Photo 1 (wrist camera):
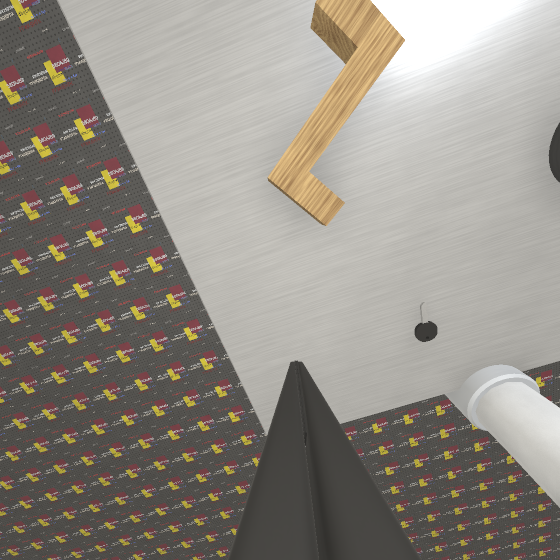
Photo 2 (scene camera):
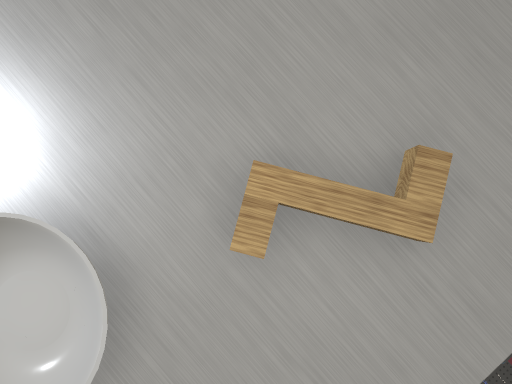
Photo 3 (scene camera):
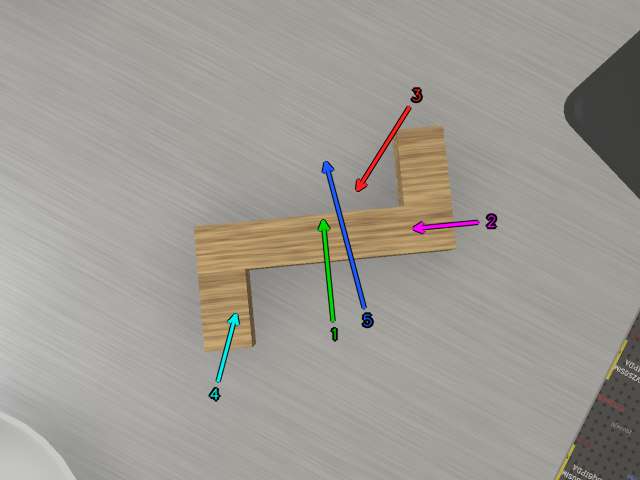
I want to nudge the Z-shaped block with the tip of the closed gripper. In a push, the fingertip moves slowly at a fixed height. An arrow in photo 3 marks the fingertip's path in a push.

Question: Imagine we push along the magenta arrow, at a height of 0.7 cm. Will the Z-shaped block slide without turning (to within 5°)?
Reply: Yes
